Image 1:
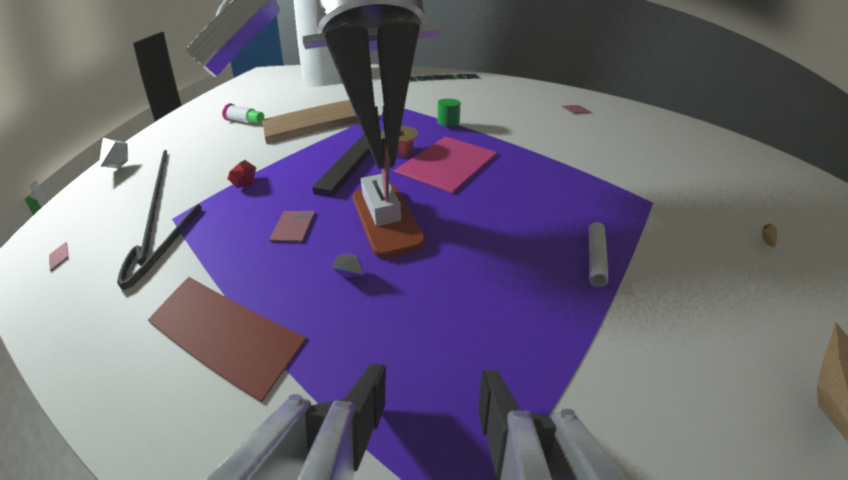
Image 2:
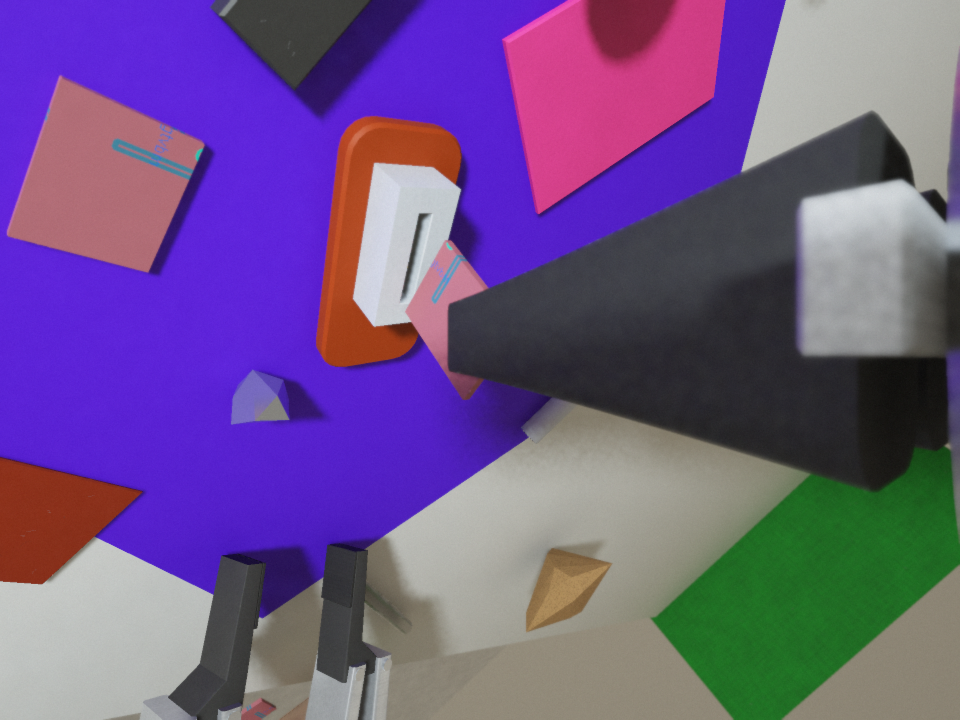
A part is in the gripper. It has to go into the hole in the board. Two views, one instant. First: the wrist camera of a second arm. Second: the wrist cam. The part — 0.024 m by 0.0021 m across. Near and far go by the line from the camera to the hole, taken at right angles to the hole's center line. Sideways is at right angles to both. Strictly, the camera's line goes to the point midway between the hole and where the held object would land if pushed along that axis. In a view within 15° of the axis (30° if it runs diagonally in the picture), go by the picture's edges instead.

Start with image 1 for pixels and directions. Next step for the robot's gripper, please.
Tilt the part's back end 4 degrees left and 9 degrees to the far side, pivoting on its leading end. Twist it 10 degrees counterclockwise, as seen from its back end. Move the part 3.8 mm left and 2.9 mm to the far side. Then guide it straight in.
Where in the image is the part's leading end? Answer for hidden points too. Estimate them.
(385, 189)
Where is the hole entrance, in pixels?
(379, 189)
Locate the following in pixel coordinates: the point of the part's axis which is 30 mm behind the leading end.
(385, 151)
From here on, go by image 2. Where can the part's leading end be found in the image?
(426, 277)
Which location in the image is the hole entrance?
(415, 261)
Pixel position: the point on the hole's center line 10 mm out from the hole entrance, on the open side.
(434, 281)
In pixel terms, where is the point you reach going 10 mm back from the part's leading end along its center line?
(445, 303)
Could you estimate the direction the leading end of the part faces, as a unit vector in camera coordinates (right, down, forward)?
[-0.51, -0.72, 0.46]
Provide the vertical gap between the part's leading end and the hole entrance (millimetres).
2.1 mm
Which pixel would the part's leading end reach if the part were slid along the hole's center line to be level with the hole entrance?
(422, 273)
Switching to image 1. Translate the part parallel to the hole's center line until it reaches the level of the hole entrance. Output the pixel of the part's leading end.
(385, 191)
